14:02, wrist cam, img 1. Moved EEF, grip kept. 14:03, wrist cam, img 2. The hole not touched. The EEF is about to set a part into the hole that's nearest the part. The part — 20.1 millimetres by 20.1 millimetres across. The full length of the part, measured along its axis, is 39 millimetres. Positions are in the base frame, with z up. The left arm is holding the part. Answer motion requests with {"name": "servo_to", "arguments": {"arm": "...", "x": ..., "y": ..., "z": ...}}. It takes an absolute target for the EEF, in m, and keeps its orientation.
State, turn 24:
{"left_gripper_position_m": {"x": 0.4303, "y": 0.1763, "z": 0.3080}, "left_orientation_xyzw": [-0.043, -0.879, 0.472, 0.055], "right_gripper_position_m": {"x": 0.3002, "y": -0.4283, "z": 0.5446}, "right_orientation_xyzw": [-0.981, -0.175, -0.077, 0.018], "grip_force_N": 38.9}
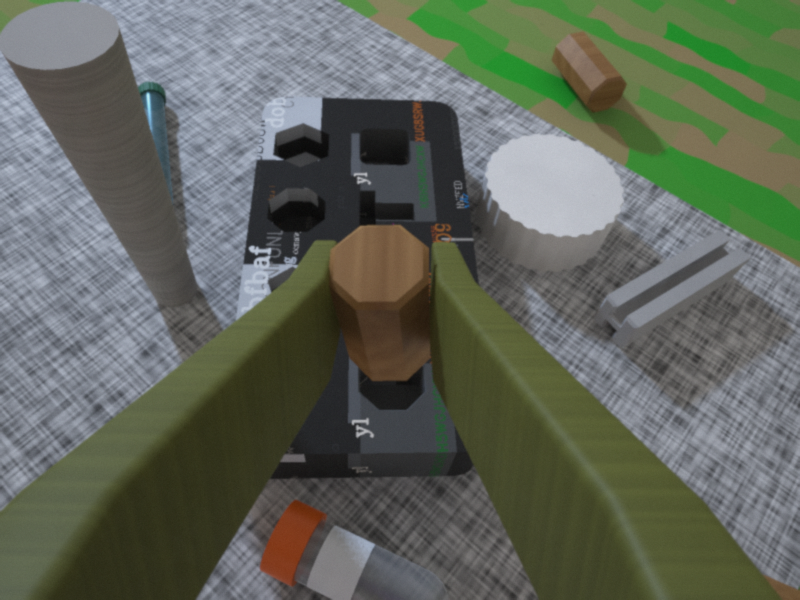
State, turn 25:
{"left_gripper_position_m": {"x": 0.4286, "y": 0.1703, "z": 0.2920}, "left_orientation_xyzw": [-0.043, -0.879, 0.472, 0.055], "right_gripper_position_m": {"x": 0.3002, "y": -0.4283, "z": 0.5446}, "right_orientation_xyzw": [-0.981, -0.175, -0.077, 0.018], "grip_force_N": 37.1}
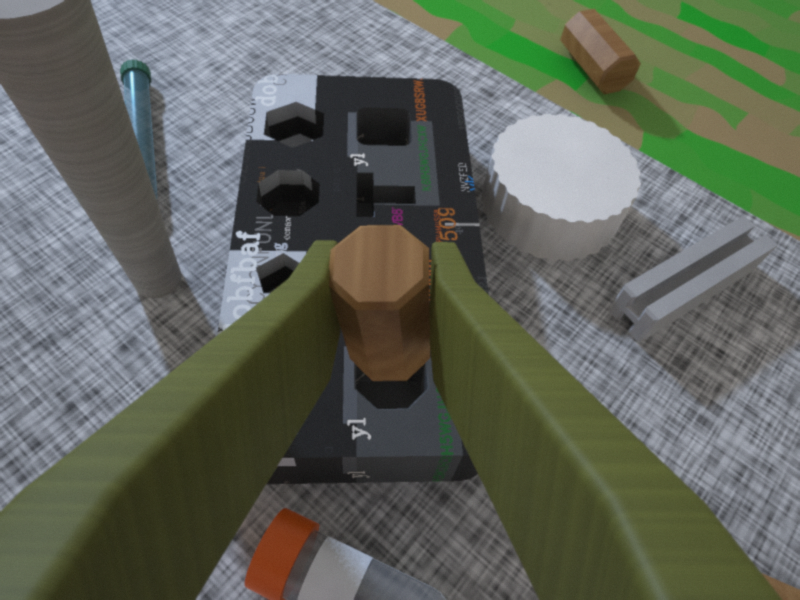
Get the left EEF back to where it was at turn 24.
{"name": "servo_to", "arguments": {"arm": "left", "x": 0.4303, "y": 0.1763, "z": 0.3080}}
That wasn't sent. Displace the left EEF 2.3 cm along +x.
{"name": "servo_to", "arguments": {"arm": "left", "x": 0.4516, "y": 0.1703, "z": 0.2920}}
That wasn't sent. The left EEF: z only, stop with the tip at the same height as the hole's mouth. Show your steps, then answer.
Now at {"x": 0.4286, "y": 0.1703, "z": 0.2920}
Move by {"x": 0.0000, "y": 0.0000, "z": -0.0216}
x: 0.4286 + 0.0000 = 0.4286
y: 0.1703 + 0.0000 = 0.1703
z: 0.2920 - 0.0216 = 0.2704
So: {"name": "servo_to", "arguments": {"arm": "left", "x": 0.4286, "y": 0.1703, "z": 0.2704}}
